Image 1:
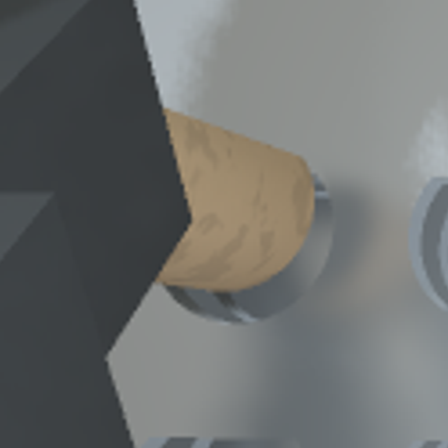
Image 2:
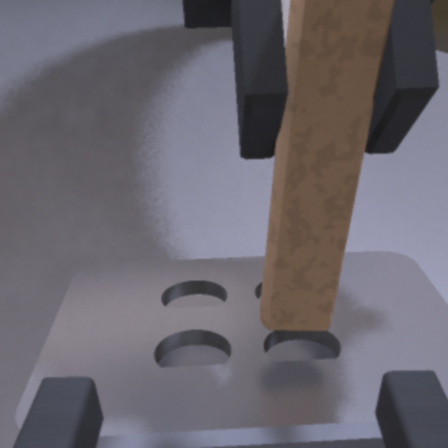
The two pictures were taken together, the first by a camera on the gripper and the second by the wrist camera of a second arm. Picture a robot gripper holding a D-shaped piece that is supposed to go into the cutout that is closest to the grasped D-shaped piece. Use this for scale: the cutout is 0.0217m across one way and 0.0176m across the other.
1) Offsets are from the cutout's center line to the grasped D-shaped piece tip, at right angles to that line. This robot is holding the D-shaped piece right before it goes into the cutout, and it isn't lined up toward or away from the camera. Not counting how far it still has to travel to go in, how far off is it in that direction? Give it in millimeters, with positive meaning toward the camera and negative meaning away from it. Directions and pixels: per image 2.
+2.3 mm
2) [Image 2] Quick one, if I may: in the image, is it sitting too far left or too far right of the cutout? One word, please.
left
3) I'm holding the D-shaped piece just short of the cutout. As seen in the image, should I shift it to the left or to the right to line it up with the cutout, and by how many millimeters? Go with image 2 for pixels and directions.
To the right, 2.4 mm
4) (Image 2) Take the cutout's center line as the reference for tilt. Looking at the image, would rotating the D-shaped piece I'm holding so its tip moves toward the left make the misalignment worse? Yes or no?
Yes
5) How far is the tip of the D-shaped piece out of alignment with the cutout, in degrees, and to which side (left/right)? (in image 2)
5 degrees, left
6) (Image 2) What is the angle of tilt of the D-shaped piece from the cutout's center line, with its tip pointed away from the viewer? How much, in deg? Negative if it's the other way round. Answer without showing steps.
-1
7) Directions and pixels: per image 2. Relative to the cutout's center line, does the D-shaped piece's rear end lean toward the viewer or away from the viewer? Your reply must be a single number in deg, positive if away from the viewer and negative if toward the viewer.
+1
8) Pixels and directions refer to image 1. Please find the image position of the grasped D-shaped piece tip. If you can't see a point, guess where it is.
(235, 206)
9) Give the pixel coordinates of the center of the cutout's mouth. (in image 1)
(242, 231)
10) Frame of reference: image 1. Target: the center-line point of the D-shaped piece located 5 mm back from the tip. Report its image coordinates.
(213, 201)
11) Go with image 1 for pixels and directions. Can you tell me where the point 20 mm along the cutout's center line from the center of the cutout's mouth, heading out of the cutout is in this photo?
(168, 211)
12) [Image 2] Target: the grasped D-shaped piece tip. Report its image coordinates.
(294, 320)
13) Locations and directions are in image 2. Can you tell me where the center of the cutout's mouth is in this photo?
(302, 345)
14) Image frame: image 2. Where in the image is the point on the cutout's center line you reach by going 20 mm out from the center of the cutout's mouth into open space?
(306, 282)
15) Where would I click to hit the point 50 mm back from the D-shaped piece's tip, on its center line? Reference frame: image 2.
(323, 120)
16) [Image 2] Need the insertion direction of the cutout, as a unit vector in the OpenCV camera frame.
[0.02, 0.80, 0.60]
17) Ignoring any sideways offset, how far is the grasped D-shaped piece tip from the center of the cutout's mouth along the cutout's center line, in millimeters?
9.6 mm
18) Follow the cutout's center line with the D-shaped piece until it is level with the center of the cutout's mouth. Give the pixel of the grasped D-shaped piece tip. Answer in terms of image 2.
(293, 349)
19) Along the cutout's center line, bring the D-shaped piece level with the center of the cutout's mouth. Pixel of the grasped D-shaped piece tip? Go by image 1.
(266, 216)
